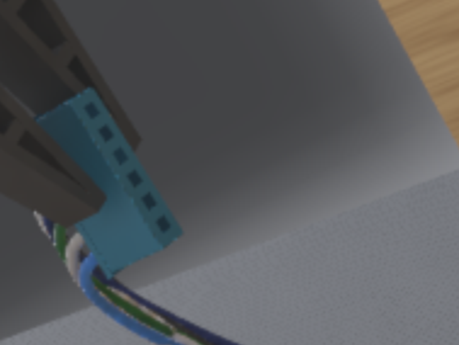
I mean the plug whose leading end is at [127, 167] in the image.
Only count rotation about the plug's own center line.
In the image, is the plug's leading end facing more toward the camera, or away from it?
Toward
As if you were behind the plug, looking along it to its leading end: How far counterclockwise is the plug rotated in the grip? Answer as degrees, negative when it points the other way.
18.4
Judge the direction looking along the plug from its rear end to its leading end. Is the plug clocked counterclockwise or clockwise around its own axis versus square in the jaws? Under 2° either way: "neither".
Counterclockwise
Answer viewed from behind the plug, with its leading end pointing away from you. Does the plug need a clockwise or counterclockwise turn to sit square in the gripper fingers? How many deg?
Clockwise, 18.4°
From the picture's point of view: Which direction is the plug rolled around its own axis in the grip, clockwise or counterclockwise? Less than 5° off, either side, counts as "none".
Clockwise
